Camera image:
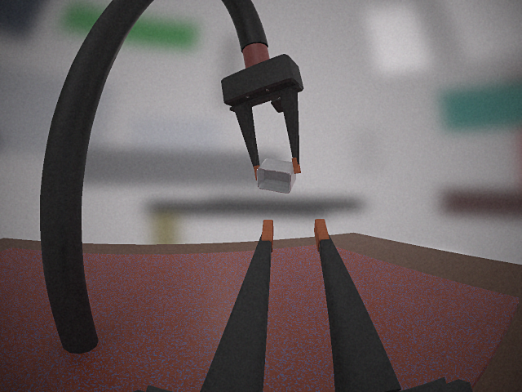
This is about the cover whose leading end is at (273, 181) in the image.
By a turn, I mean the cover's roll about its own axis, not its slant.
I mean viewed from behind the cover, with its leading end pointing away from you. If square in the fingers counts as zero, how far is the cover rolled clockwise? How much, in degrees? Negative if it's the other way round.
-20
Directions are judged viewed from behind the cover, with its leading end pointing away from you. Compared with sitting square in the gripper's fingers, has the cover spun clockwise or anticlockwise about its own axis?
Anticlockwise
